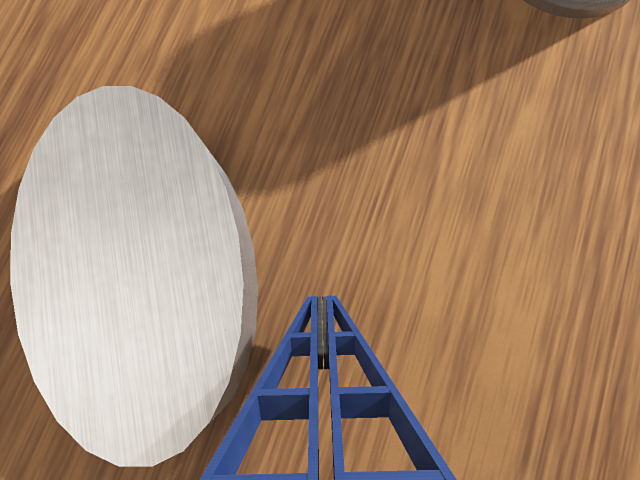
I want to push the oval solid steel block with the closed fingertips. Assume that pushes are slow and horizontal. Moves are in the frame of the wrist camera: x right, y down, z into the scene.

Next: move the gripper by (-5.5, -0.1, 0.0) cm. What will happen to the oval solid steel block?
It slides, and turns clockwise by about 20° (seen from above).

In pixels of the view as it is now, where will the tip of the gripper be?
(160, 301)

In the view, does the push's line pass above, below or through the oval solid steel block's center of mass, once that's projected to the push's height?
Below it
